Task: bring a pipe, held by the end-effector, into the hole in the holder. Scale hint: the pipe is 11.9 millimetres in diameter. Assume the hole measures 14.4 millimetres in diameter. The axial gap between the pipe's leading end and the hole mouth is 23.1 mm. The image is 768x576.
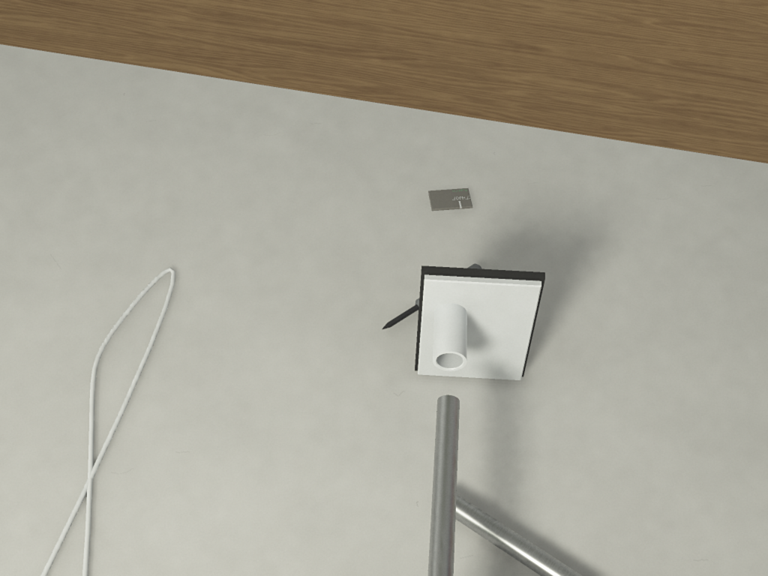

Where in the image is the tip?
(448, 401)
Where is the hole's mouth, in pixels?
(449, 361)
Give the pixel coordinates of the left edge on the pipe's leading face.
(437, 400)
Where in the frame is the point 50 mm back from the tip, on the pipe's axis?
(444, 486)
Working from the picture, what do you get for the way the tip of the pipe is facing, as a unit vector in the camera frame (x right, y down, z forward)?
[0.08, -0.77, 0.63]
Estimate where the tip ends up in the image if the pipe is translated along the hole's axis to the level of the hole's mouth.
(449, 365)
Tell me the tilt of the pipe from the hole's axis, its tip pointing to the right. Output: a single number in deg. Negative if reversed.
1.2
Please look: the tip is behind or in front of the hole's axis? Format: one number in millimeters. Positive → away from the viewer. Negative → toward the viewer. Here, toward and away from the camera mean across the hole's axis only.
3.8
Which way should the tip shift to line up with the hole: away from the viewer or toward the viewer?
toward
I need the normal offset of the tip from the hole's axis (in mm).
3.8 mm
